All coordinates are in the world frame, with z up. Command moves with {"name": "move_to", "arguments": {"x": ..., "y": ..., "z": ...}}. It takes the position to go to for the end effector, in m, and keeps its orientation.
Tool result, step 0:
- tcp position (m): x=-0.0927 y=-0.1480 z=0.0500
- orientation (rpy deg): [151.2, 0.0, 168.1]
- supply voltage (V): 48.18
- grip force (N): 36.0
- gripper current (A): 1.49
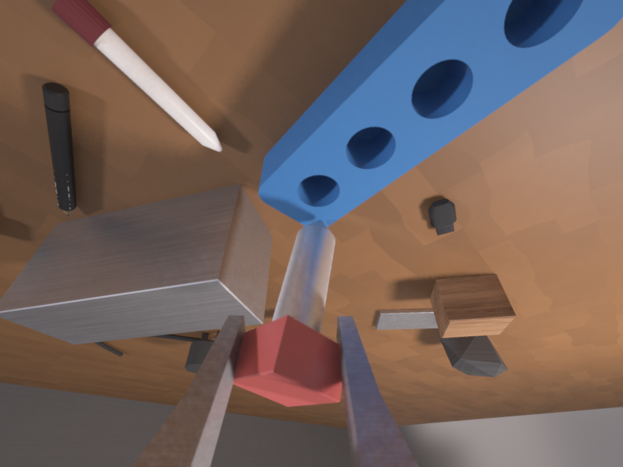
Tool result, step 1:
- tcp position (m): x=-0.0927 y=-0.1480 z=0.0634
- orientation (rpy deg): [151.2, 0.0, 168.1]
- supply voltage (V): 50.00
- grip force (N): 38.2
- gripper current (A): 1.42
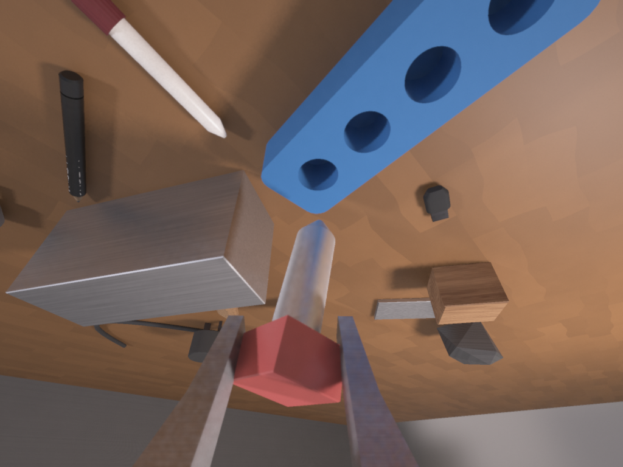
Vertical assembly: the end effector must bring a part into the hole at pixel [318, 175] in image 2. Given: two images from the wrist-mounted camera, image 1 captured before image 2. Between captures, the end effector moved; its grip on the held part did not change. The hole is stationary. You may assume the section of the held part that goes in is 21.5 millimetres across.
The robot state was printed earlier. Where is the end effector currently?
x=-0.0927 y=-0.1480 z=0.0634

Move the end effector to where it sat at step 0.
{"name": "move_to", "arguments": {"x": -0.0927, "y": -0.1480, "z": 0.0500}}

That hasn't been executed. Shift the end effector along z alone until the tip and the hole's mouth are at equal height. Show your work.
Now at x=-0.0927 y=-0.1480 z=0.0634
Move by x=0.0000 y=0.0000 z=-0.0170
x: -0.0927 + 0.0000 = -0.0927
y: -0.1480 + 0.0000 = -0.1480
z: 0.0634 - 0.0170 = 0.0464
Final answer: {"name": "move_to", "arguments": {"x": -0.0927, "y": -0.1480, "z": 0.0464}}

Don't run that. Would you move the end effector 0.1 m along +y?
{"name": "move_to", "arguments": {"x": -0.0927, "y": -0.0480, "z": 0.0634}}
